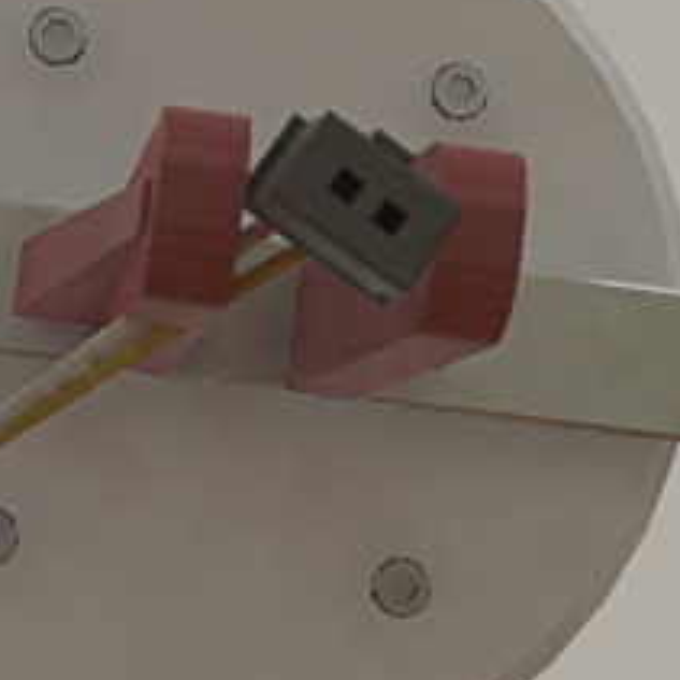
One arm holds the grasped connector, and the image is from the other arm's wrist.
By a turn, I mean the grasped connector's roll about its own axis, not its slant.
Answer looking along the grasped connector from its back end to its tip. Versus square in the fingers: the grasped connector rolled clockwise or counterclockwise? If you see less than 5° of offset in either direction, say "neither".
counterclockwise
